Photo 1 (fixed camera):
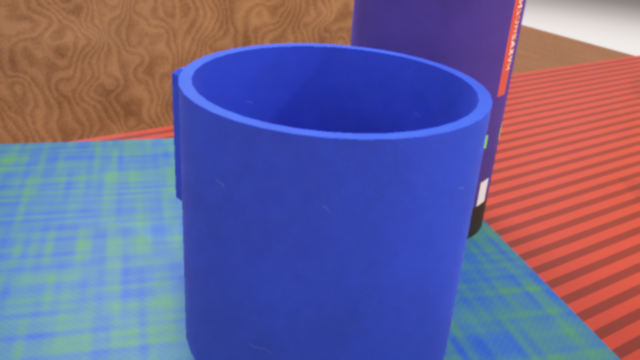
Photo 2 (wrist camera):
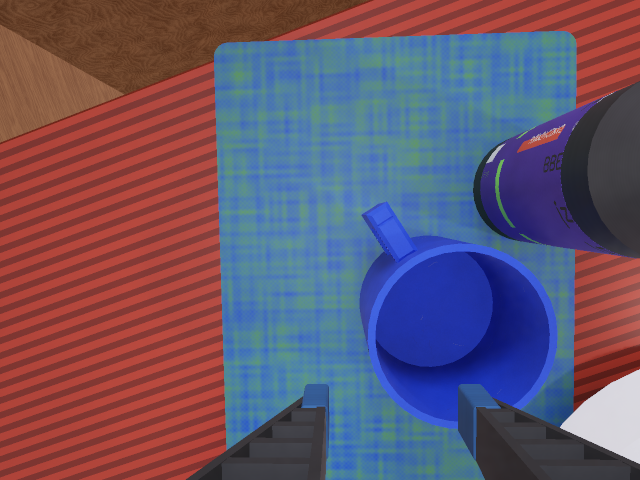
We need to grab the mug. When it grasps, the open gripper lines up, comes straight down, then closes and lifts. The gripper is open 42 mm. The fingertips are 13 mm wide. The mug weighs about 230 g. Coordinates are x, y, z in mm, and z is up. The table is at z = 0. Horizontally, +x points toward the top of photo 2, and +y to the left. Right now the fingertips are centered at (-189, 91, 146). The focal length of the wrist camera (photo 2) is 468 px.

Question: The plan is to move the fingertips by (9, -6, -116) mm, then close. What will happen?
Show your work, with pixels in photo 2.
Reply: Open fingertips: (343, 310) and (417, 310)
Their height above the table: 30 mm
Way in: clear.
The fingers overlap it by 52 mm from their tips.
Width at the pads: 4 mm
Once gripped, the pads press on it head-on.
Weight: about 230 g
Center of mass: (433, 306), 38 mm horizontally from the middle of where it's gripped
The pads can hold that.
Answer: It's held firmly, and lifts cleanly.

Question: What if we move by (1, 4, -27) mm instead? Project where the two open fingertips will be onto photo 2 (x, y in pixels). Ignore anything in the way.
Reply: (320, 376) and (429, 376)

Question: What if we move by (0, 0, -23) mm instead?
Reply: (330, 382) and (442, 383)

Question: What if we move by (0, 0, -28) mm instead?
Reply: (330, 378) and (439, 378)

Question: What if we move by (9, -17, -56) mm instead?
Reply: (370, 337) and (465, 337)

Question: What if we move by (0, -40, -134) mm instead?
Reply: (397, 318) and (467, 318)

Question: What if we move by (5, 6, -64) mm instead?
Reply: (317, 339) and (408, 339)

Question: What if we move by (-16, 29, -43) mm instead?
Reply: (263, 403) and (362, 403)
